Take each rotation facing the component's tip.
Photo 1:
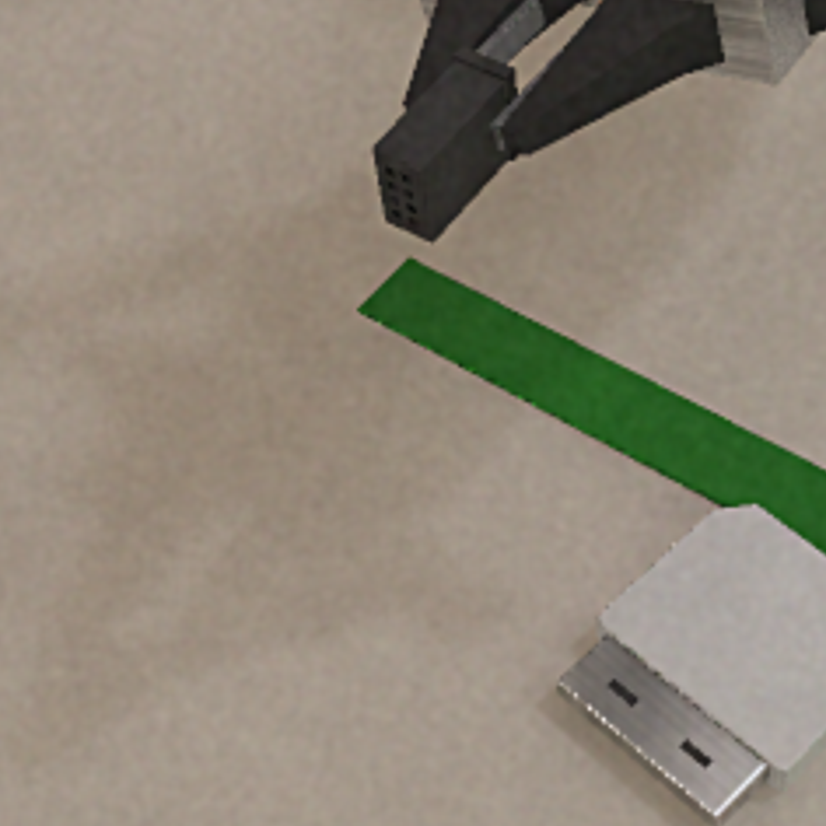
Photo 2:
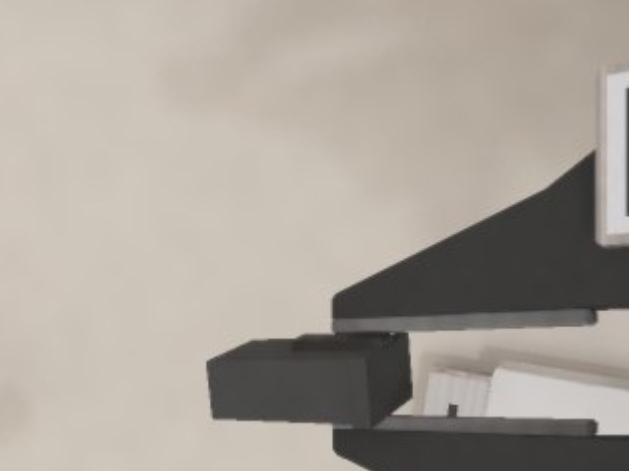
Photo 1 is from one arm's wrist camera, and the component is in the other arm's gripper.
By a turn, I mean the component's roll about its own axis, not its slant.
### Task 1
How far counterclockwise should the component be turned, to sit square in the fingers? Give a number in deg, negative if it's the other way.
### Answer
13

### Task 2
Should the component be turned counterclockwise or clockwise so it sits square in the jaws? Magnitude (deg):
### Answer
counterclockwise, 13°
